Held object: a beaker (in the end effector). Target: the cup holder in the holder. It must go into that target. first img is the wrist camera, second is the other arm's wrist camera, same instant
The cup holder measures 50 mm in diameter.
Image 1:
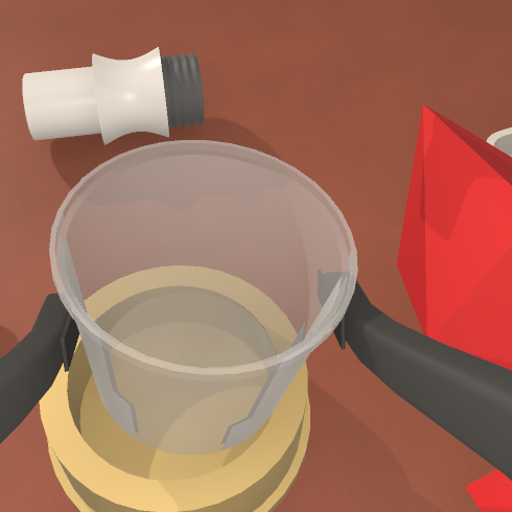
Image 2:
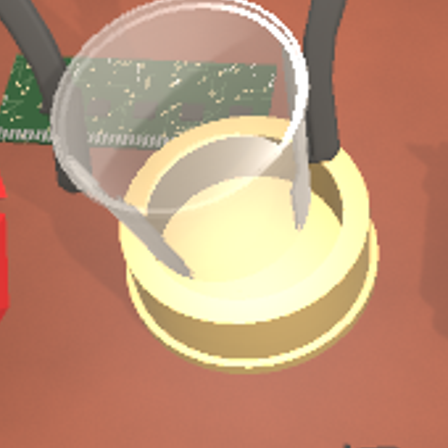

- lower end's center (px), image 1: (190,365)
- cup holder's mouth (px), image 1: (173,373)
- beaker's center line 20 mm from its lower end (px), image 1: (196,315)
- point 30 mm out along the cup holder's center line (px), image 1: (163,304)
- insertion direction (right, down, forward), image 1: [0.02, 0.65, 0.76]
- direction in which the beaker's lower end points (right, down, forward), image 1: [-0.10, 0.69, 0.72]
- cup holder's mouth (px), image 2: (243,214)
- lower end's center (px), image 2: (225,205)
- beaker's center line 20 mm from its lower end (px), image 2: (204,160)
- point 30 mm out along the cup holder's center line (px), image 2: (229,138)
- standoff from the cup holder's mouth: 4.1 mm
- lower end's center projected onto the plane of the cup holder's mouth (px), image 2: (227,214)
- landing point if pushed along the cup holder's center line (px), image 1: (191,374)
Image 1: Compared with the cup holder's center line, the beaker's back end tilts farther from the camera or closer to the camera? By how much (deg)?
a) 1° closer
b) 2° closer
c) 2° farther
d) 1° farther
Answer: c
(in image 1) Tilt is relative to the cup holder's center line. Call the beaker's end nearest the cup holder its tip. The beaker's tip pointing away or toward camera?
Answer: toward
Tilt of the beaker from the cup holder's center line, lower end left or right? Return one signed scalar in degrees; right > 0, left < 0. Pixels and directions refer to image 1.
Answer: -7
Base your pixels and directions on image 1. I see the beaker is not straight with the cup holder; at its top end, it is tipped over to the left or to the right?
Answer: It is tipped to the right.
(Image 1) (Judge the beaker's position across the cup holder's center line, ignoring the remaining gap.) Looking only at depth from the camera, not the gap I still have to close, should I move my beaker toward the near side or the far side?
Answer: Toward the far side.
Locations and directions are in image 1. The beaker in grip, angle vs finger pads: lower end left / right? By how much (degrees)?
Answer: 7° left
